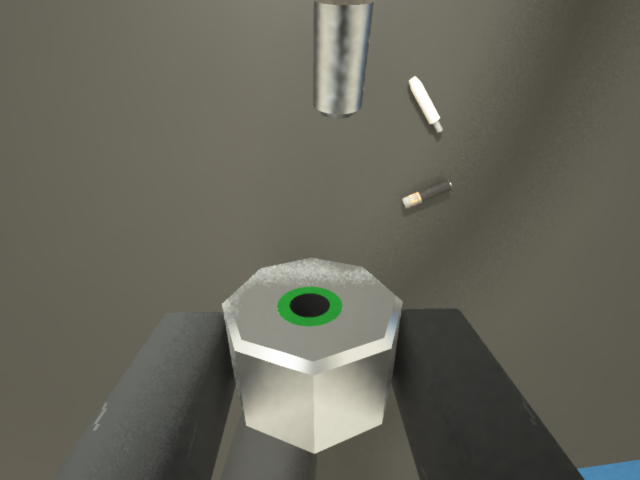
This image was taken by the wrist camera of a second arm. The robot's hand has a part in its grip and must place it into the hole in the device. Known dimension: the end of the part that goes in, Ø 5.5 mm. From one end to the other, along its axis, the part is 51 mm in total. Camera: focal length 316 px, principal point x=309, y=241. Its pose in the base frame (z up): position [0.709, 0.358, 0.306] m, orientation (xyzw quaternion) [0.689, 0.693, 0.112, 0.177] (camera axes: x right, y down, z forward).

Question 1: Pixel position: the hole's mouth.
x=309, y=304
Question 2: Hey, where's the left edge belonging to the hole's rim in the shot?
x=289, y=304
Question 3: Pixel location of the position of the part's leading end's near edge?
x=337, y=118
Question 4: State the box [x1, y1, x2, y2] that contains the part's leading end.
[320, 105, 353, 118]
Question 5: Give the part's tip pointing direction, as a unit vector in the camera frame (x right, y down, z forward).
[0.00, 0.72, 0.70]
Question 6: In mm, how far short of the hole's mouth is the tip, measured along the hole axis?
27.4 mm
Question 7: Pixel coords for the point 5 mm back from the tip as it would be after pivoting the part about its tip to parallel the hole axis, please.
x=337, y=61
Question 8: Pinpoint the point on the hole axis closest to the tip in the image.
x=306, y=111
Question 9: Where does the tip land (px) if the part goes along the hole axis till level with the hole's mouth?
x=333, y=307
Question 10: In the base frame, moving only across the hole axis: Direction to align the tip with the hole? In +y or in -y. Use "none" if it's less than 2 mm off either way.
-y
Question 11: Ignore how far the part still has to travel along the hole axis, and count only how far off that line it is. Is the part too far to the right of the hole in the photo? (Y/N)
Y
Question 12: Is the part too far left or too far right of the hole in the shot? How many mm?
Right, 3.5 mm
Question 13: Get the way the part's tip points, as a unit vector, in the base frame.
[0.94, -0.05, -0.35]
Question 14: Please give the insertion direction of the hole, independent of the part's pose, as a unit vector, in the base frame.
[1.00, 0.00, -0.03]
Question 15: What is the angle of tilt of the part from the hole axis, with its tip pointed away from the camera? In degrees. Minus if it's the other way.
+19
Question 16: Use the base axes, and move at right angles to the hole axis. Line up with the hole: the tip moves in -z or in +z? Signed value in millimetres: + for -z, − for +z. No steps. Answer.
+0.4
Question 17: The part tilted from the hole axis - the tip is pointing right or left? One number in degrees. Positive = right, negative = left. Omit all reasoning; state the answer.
-2
